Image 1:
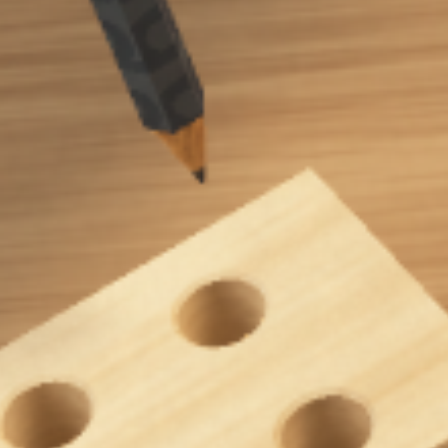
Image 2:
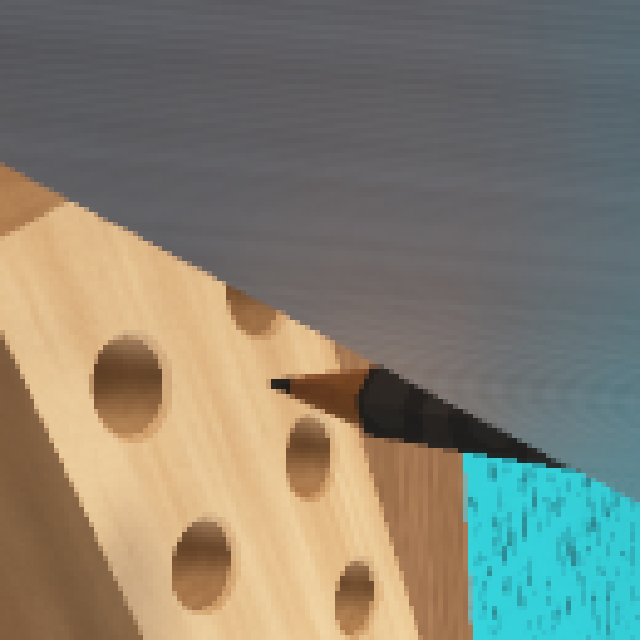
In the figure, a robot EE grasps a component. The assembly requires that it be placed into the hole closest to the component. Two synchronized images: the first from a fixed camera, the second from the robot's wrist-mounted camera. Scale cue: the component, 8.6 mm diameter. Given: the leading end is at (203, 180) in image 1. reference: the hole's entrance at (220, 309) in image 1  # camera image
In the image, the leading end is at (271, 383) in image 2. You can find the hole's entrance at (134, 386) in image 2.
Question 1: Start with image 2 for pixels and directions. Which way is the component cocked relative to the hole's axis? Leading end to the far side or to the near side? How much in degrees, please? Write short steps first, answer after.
If it were straight, the component would be seen about 57° from end-on
It's seen about 55° from end-on
Its back end leans 57 - 55 = 2° to the near side, so its leading end points to the far side
So: far side, 2°
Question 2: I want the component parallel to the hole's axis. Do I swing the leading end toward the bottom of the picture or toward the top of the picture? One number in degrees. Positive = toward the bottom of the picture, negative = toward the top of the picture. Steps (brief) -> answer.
Leading end at (271, 383)
20 mm back along its center line: (445, 412)
If it were straight, that would be at (450, 397)
The difference has a component of 14.9 px toward the bottom of the picture
At about 9.34 px/mm, that's 14.9 / 9.34 = 1.6 mm
Its back end leans asin(1.6 / 20) = 5° that way, so its leading end points toward the top of the picture
So: 5
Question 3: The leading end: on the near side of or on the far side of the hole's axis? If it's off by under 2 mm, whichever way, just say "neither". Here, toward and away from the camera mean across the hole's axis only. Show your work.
Image 2: leading end at (271, 383), hole at (134, 386)
Image 1: leading end at (203, 180), hole at (220, 309)
Let g be the gap along the axis, d the offset away from image 2's camera, and s the offset downward in image 2
s ≈ -1.6 mm
In image 2 it looks 12.3 mm out along the axis: 0.8 g + 0.6 d = 12.3
In image 1 it looks 15.8 mm out along the axis: 0.68 g - 0.71 d + 0.18 s = 15.8
Solving: g = 18.8 mm, d = -4.6 mm
So: near side
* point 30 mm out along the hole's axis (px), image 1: (170, 146)
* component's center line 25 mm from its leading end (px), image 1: (143, 36)
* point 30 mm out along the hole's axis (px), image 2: (391, 407)
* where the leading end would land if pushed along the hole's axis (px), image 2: (105, 369)
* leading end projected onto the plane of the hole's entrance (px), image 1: (234, 281)
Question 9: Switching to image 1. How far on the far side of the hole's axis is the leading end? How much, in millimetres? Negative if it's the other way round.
3.9
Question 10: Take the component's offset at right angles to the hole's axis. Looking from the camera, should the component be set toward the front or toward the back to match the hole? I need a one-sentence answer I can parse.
It should be set toward the front.
